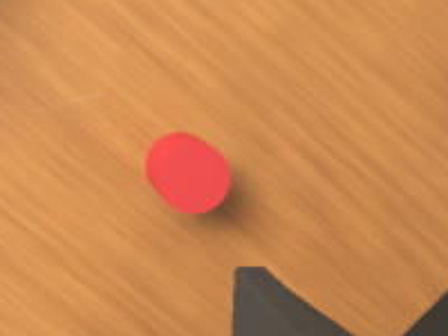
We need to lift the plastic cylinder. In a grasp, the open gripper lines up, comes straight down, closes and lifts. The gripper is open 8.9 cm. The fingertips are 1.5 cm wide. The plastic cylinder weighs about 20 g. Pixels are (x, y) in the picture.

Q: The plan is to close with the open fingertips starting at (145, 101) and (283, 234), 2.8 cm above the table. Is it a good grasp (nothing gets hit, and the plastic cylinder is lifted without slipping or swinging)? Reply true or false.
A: false
